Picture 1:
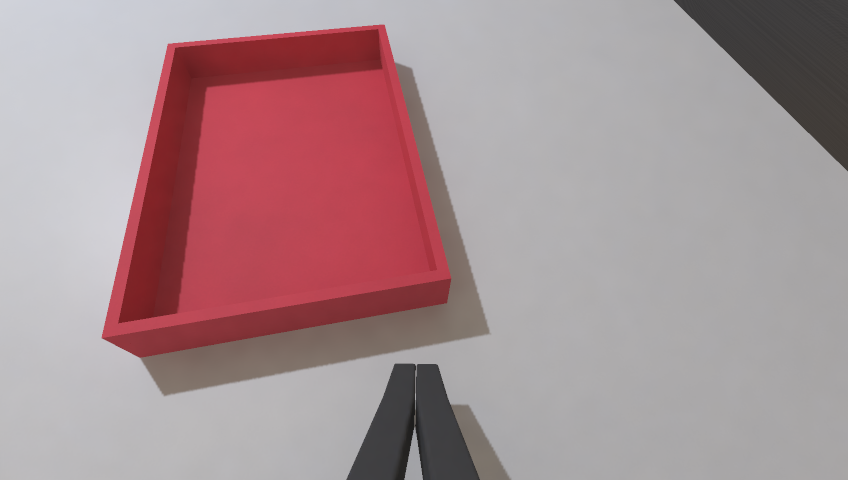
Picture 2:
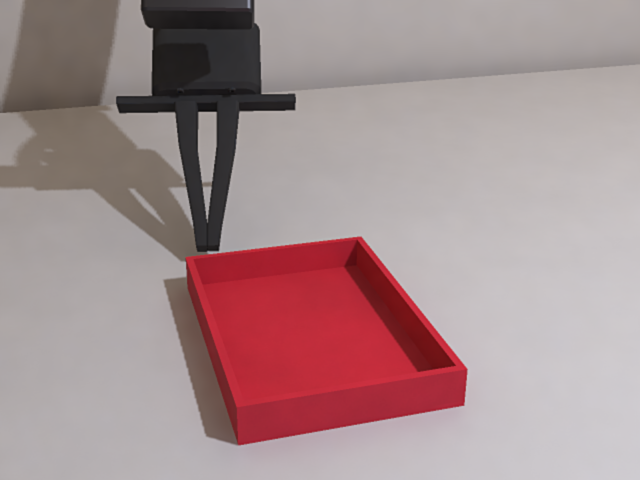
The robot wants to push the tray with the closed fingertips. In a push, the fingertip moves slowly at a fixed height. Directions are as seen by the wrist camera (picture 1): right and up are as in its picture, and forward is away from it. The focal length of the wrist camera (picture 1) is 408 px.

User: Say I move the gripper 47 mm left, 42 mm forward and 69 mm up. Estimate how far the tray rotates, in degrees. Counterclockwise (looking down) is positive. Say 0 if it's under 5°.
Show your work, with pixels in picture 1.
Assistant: The push goes from (415, 379) to (305, 181).
In picture 1, it goes mostly up.
The center of mass is at (290, 162). Projected to the push's height, it's at (287, 154).
The push's line passes through the center of mass.
Pushing up, through the center of mass, slides it with almost no turn.
Answer: 0

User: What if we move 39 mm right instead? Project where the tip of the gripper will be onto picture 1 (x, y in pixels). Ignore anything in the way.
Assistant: (539, 379)

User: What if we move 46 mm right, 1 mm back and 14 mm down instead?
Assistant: (563, 423)

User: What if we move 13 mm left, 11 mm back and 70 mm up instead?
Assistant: (371, 149)

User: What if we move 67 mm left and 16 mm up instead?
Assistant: (204, 327)
